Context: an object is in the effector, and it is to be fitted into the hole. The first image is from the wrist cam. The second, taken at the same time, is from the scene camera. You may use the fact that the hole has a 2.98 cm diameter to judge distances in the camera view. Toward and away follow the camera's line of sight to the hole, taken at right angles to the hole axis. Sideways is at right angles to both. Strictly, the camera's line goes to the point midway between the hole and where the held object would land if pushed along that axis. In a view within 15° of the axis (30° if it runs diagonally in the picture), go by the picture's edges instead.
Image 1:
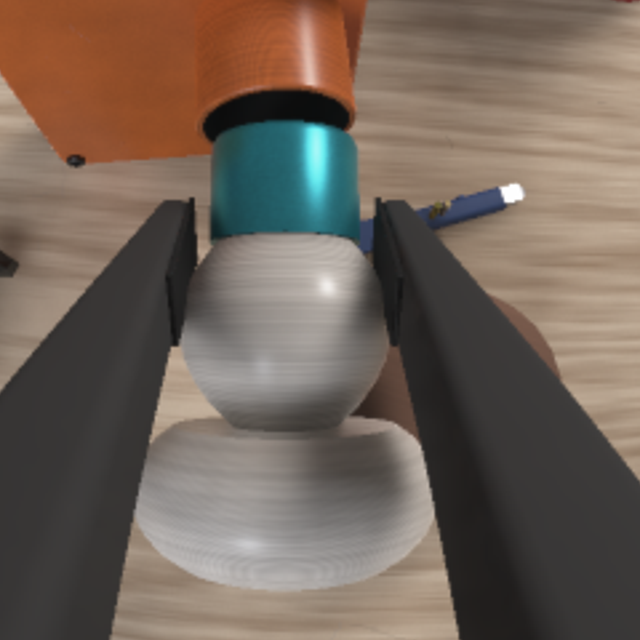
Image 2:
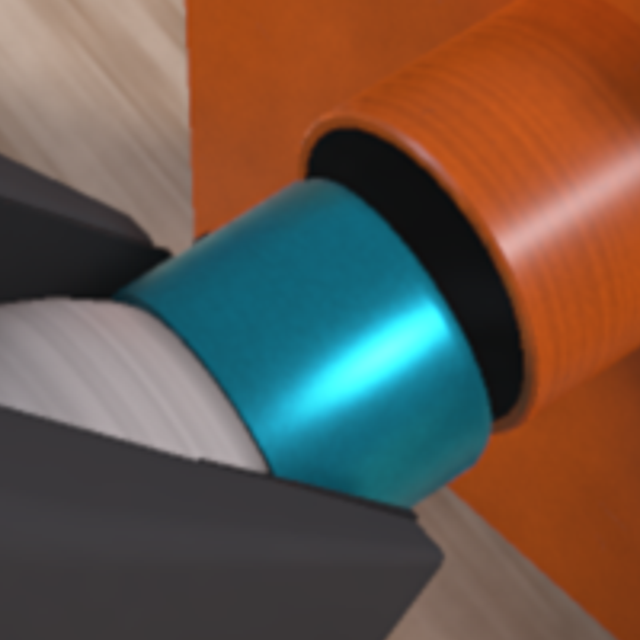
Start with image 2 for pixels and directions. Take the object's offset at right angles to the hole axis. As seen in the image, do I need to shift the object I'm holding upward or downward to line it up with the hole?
upward
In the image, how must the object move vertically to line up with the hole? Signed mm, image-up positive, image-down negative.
+2.2 mm
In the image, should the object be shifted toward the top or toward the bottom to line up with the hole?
Toward the top
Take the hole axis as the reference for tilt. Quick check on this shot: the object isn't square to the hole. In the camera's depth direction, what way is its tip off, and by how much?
Toward the camera, 8.5°
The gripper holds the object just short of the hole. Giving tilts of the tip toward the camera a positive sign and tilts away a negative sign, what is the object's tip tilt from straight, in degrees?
+8.5°
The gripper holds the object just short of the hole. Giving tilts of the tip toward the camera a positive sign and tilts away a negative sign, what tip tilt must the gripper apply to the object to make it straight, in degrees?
-8.5°
